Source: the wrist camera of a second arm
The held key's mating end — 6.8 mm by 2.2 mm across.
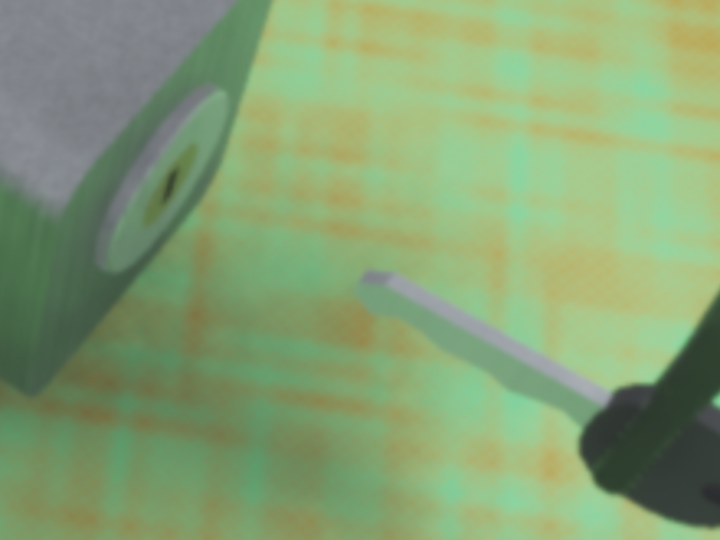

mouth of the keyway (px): (169, 185)
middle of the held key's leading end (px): (359, 280)
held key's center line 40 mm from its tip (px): (668, 453)
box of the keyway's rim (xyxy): [160, 162, 179, 207]
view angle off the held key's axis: 89 degrees
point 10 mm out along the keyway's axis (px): (234, 225)
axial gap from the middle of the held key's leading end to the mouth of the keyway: 28.3 mm
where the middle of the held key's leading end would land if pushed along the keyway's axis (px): (162, 159)
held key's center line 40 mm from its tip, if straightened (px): (663, 467)
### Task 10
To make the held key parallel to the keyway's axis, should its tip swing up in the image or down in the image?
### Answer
up
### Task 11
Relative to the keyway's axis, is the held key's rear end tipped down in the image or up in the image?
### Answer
up
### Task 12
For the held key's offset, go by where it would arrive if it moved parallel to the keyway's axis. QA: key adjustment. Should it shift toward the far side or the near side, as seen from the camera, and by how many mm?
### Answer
Far side, 11.9 mm
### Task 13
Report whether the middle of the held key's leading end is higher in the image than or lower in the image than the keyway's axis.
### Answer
higher
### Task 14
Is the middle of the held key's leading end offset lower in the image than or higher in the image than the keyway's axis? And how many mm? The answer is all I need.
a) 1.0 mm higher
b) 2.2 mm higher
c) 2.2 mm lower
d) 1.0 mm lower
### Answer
b
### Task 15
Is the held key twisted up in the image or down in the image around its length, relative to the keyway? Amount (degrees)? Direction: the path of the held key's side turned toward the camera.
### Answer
0 degrees
